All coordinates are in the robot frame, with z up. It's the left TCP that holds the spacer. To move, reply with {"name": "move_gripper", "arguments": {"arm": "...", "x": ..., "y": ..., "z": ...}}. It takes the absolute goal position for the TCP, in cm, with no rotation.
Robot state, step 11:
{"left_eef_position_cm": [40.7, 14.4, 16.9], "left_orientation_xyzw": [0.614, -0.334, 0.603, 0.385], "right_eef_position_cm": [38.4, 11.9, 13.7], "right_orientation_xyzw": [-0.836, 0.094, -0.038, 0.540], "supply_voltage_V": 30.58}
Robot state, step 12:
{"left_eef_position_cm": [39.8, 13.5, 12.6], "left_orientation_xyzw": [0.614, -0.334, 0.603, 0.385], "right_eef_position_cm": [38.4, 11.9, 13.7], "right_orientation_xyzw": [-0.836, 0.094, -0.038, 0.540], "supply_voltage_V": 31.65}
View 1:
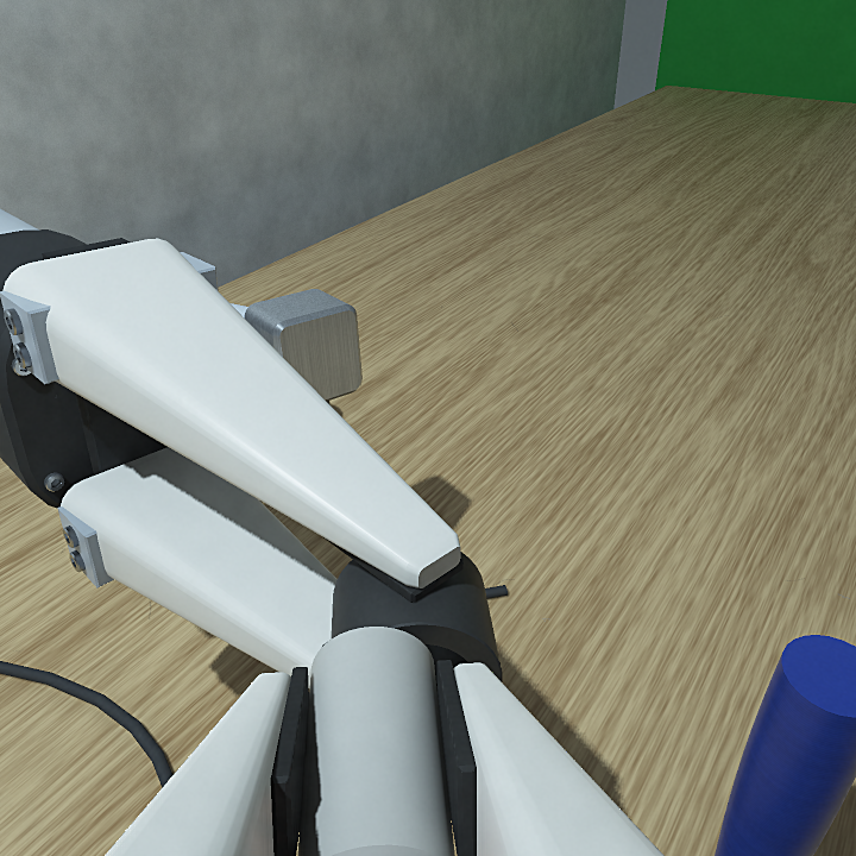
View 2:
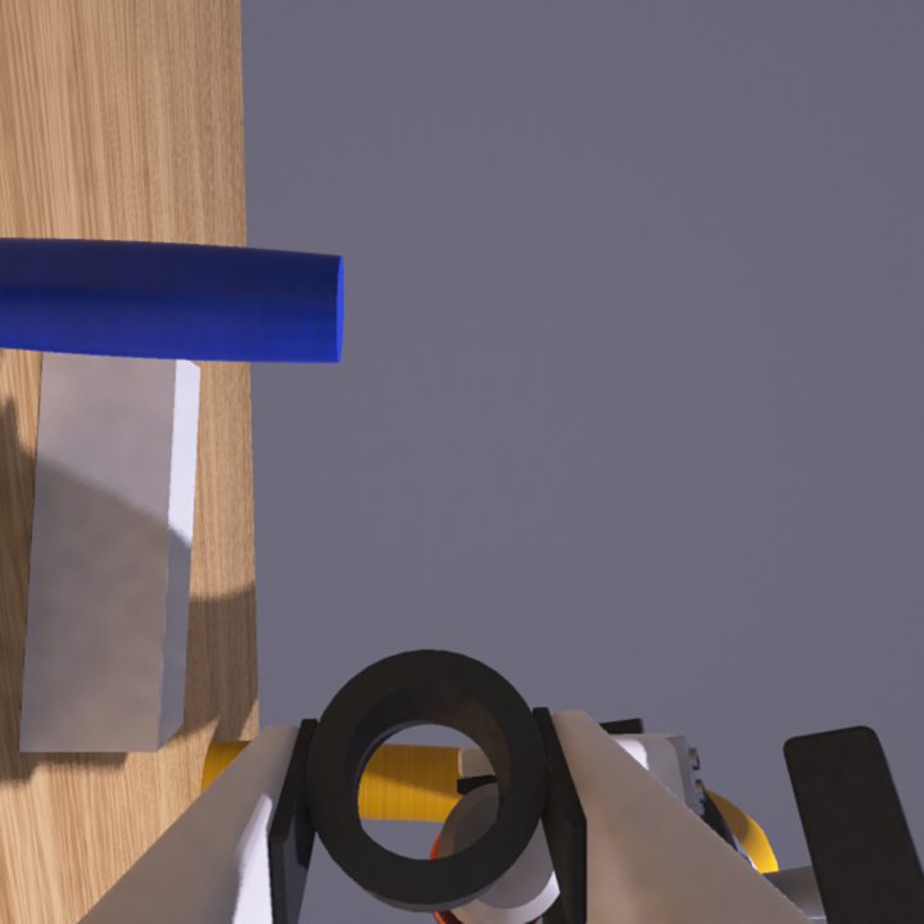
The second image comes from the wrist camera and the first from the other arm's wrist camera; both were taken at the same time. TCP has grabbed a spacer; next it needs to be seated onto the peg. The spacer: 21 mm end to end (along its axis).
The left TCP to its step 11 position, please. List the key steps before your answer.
Now at [39.8, 13.5, 12.6]
Move by [0.9, 0.9, 4.3]
x: 39.8 + 0.9 = 40.7
y: 13.5 + 0.9 = 14.4
z: 12.6 + 4.3 = 16.9
=> {"name": "move_gripper", "arguments": {"arm": "left", "x": 40.7, "y": 14.4, "z": 16.9}}
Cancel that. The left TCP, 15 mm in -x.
{"name": "move_gripper", "arguments": {"arm": "left", "x": 38.3, "y": 13.5, "z": 12.6}}
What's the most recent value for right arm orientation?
[-0.836, 0.094, -0.038, 0.540]
